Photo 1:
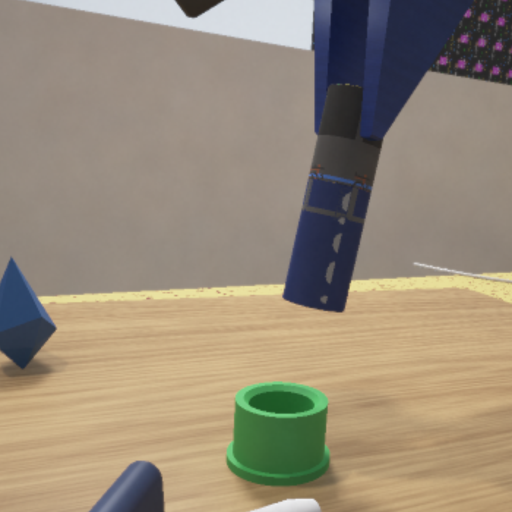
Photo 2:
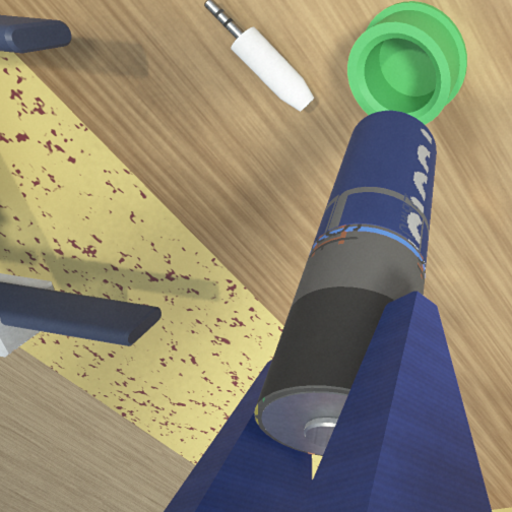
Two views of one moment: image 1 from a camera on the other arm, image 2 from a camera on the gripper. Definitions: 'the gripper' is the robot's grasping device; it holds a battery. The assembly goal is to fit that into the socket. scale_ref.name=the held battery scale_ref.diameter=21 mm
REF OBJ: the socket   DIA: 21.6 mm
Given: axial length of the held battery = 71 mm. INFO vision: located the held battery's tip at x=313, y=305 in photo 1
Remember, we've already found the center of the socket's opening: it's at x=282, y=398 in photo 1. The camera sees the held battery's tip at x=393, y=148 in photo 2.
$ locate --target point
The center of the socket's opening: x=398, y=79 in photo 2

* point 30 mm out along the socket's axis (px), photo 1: x=287, y=309
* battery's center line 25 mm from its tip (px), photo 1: x=329, y=230
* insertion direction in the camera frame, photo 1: [-0.07, 0.98, 0.19]
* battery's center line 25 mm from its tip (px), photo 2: x=379, y=214
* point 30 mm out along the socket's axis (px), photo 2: x=367, y=115
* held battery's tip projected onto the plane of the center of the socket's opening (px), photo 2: x=420, y=106
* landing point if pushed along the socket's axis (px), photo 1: x=307, y=393
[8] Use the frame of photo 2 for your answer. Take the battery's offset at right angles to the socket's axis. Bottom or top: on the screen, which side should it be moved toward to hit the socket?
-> top
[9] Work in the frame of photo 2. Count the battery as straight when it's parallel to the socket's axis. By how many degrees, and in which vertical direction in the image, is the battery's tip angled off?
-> 8.1° up
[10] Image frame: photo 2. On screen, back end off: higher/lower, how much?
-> Lower, 8.1°
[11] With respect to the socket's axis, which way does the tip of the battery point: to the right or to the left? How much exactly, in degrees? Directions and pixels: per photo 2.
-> 7.2° left
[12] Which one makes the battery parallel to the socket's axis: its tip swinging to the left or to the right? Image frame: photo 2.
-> right
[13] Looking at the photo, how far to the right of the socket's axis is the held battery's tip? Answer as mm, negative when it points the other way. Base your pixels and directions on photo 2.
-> +6.1
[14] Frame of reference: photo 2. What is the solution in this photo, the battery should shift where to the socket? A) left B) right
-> A
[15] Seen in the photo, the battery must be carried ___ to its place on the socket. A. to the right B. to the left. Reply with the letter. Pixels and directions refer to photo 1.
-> B
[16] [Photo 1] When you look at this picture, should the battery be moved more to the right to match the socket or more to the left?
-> left
